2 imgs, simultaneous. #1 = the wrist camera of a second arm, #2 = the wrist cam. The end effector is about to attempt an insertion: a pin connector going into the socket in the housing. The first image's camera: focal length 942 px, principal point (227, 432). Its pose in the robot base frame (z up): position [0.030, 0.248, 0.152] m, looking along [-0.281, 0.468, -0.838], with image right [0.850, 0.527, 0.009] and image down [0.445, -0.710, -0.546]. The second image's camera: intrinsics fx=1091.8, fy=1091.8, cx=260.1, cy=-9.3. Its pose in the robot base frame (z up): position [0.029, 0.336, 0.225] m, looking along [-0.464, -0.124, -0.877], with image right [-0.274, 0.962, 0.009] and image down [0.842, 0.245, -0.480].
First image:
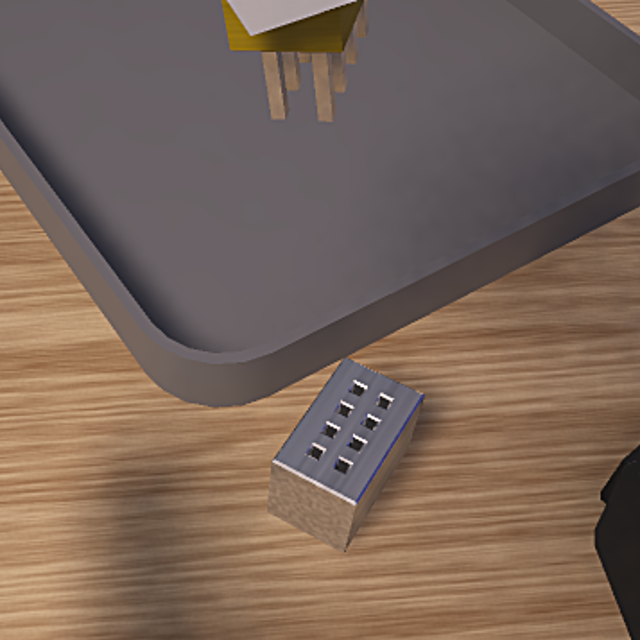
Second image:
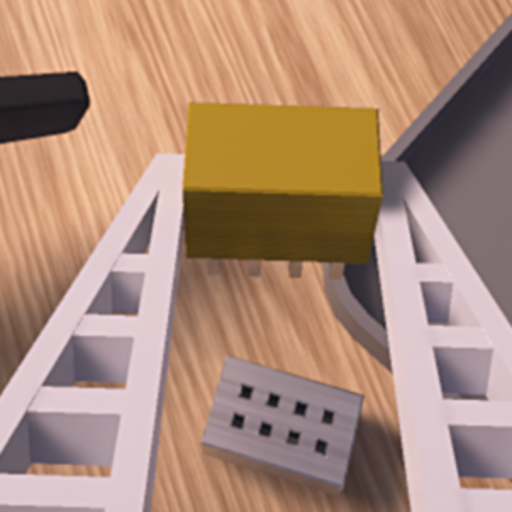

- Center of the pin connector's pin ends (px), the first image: (321, 72)
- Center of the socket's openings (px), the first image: (350, 426)
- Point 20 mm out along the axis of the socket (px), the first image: (365, 353)
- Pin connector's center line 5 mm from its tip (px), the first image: (317, 30)
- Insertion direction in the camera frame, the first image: [-0.01, 0.55, 0.84]
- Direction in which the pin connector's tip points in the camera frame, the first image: [0.17, 0.59, 0.79]
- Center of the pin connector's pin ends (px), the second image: (275, 253)
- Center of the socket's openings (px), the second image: (283, 418)
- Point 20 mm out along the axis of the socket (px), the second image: (286, 402)
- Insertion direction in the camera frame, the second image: [-0.01, 0.48, 0.88]
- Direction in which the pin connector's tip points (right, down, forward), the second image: [-0.02, 0.64, 0.77]
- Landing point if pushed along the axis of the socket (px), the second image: (267, 355)
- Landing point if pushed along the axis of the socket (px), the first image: (284, 424)
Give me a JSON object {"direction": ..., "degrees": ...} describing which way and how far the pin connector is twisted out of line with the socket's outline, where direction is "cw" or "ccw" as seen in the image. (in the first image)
{"direction": "ccw", "degrees": 14}
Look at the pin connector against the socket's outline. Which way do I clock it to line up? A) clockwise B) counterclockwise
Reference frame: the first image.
A
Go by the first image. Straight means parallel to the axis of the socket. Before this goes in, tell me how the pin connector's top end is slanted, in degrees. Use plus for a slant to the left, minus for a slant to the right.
+11°
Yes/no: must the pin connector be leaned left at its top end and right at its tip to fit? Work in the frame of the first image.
no
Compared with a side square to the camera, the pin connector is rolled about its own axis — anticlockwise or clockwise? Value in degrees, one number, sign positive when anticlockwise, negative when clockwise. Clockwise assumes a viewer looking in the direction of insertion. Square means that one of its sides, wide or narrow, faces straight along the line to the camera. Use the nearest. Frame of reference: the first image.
-17
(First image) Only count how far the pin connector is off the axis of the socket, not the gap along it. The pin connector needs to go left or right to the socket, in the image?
Right
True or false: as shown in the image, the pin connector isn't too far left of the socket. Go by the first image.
False
